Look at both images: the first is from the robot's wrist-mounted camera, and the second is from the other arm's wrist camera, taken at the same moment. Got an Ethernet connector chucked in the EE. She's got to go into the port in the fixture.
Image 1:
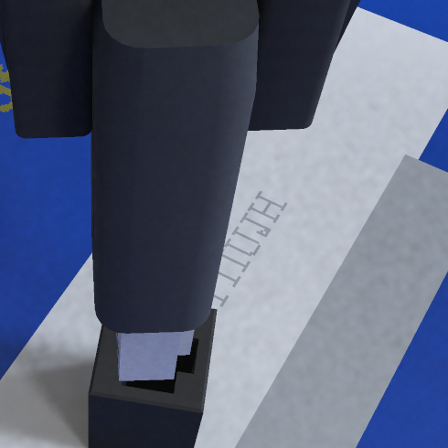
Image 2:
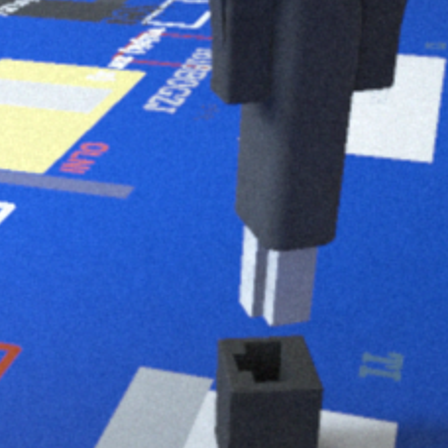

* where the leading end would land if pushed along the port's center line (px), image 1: (140, 370)
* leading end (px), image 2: (276, 305)
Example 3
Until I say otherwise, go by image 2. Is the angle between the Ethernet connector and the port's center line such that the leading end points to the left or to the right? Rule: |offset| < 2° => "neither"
neither
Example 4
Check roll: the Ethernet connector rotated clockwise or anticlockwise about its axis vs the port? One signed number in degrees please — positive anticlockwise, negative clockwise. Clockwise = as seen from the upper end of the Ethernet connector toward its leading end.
12
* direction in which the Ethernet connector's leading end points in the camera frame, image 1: [0.04, 0.49, 0.87]
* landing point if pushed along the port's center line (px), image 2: (273, 349)
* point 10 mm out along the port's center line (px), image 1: (159, 312)
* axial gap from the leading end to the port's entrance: 8.7 mm
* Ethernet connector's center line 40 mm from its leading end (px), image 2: (297, 72)
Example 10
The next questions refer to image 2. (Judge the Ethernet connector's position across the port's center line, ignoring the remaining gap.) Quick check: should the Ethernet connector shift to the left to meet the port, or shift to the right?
It should shift to the left.
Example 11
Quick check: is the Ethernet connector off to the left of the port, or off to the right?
It's off to the right.
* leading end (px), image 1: (143, 339)
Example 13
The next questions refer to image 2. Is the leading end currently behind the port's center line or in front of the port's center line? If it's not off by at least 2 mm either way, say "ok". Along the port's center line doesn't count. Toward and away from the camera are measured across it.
behind
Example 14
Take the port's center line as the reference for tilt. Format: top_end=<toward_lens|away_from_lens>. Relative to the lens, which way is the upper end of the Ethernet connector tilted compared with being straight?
top_end=toward_lens
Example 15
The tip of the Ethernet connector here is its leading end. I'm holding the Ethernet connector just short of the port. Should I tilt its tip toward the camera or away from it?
Toward the camera.
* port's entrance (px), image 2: (268, 361)
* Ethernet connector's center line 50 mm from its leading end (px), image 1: (172, 15)
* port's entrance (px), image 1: (154, 349)
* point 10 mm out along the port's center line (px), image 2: (272, 310)
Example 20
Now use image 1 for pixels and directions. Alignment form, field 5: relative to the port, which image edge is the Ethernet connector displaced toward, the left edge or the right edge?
Left edge
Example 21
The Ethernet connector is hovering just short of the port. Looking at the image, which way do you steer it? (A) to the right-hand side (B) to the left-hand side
A
